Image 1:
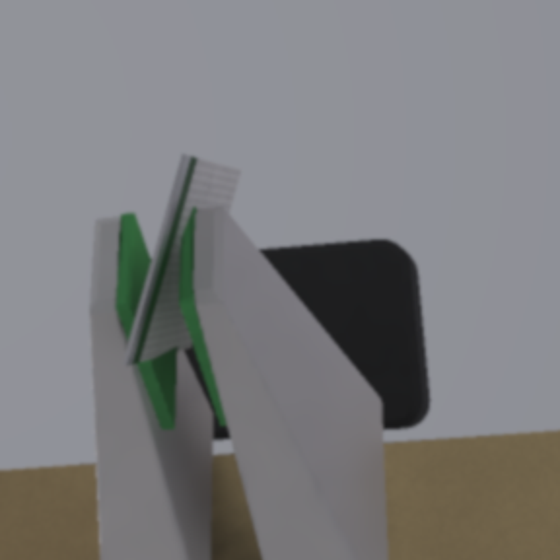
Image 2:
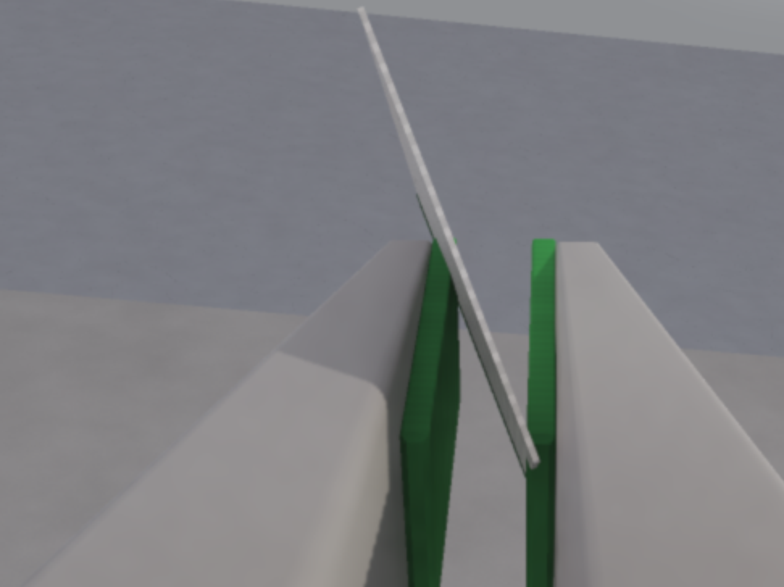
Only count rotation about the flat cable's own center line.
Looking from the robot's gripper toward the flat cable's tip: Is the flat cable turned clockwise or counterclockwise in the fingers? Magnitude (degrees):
22° counterclockwise
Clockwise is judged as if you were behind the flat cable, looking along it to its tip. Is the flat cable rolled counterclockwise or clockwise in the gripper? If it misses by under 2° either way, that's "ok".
counterclockwise
